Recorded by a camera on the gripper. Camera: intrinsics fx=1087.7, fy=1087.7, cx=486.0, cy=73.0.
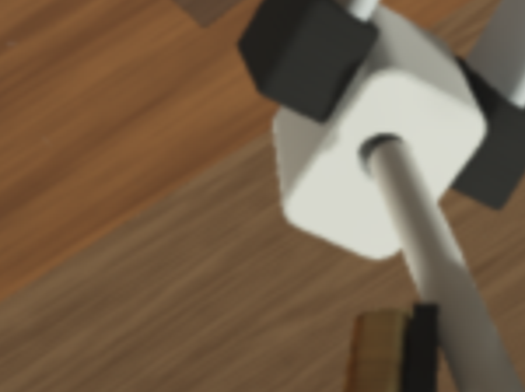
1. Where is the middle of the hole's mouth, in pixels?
(383, 157)
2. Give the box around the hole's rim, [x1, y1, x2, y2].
[357, 134, 409, 180]
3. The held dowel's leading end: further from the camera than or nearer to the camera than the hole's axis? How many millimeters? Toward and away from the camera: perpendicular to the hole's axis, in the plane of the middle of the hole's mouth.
nearer, 4 mm
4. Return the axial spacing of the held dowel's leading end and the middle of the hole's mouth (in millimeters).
7 mm
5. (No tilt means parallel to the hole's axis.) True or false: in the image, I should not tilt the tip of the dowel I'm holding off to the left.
True
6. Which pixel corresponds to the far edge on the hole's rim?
(389, 179)
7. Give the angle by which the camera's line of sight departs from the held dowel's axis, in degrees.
33 degrees
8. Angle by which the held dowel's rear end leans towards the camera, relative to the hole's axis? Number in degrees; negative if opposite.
-1
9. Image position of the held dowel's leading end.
(391, 158)
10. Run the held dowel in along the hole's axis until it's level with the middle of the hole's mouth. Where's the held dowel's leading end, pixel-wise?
(382, 130)
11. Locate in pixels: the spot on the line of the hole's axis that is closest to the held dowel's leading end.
(391, 186)
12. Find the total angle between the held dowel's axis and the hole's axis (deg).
4 degrees
